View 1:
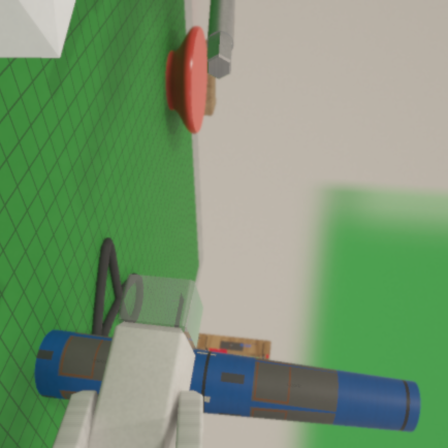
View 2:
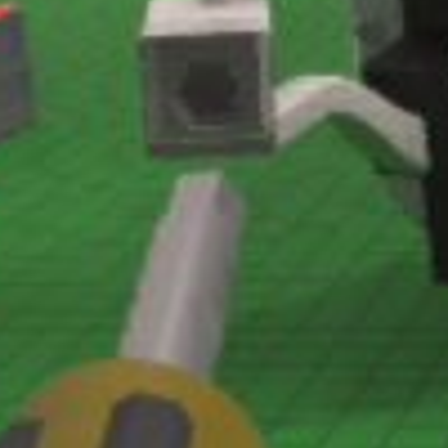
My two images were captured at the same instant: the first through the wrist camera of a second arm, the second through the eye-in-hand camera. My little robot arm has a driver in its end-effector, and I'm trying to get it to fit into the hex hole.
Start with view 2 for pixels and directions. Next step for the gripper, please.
Swing the driver's rear end 4.7° to the right and 7.1° toward the top of the picture, pivoting on its leading end. Twist it 5.3° clockwise, as seen from its rear end. Shift the driver 1.5 mm toward the bottom of the picture. Then slide it straight in.
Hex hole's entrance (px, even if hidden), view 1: [167, 292]
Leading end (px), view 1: [218, 68]
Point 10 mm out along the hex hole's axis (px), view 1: [175, 253]
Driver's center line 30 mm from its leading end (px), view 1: [222, 1]
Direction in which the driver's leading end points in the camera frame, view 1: [-0.05, 0.89, -0.44]
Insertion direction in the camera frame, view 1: [-0.16, 0.92, -0.35]
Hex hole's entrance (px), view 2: [208, 95]
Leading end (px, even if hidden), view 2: [205, 206]
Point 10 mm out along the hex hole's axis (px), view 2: [207, 110]
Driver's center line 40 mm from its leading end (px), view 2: [158, 393]
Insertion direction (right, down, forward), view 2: [0.00, -0.42, 0.91]
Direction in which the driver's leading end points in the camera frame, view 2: [0.08, -0.53, 0.85]
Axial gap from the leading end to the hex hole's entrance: 67.0 mm
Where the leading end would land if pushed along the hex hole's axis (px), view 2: [209, 83]
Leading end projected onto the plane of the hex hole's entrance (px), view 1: [173, 292]
